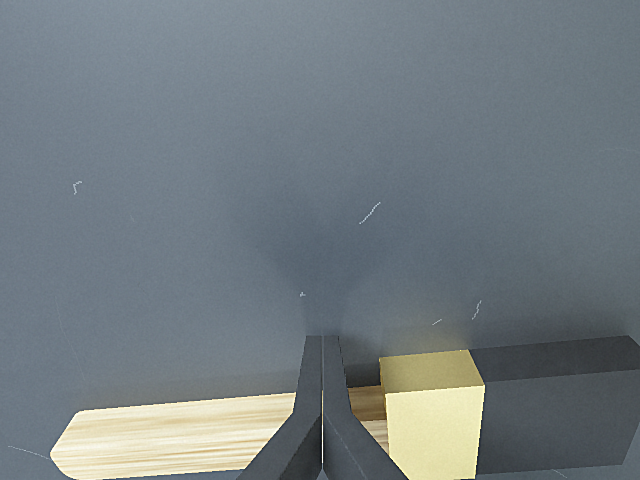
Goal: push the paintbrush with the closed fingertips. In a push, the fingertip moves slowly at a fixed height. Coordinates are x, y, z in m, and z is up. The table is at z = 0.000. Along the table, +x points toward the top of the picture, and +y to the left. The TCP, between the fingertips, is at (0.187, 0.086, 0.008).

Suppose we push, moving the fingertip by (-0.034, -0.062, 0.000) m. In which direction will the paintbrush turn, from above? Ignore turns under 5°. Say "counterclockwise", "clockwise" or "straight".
clockwise

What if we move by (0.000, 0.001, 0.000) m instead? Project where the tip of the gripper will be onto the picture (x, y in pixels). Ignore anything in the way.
(317, 364)
